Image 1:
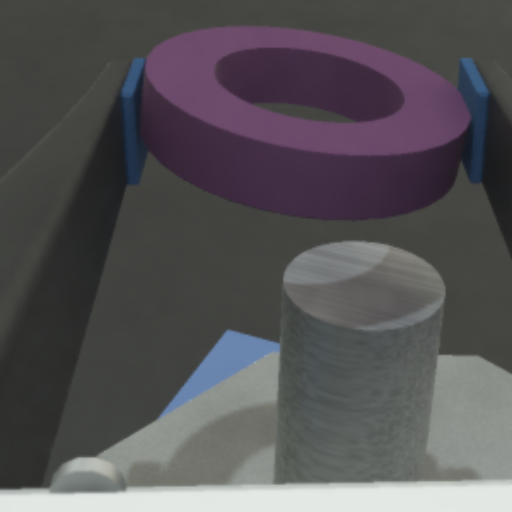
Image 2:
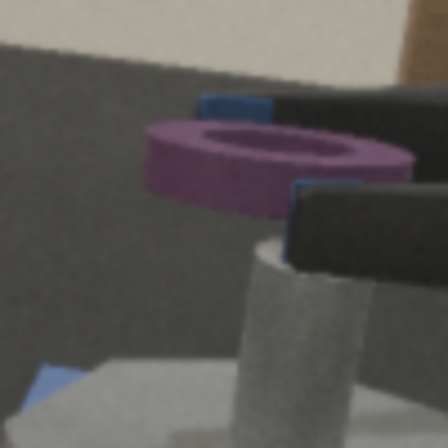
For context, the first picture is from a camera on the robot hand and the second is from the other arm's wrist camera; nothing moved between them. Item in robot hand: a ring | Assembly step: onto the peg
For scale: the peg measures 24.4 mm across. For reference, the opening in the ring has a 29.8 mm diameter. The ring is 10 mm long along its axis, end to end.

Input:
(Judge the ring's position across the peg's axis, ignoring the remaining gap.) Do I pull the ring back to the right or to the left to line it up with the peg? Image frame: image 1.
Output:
right

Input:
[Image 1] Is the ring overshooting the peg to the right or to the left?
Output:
left

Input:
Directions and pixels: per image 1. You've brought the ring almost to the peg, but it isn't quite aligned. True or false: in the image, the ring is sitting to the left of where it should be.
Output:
True

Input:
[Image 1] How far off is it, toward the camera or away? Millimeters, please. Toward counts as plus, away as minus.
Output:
-14.7 mm

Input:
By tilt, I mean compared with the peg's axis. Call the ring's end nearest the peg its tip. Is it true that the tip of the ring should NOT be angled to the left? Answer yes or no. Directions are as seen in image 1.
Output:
yes
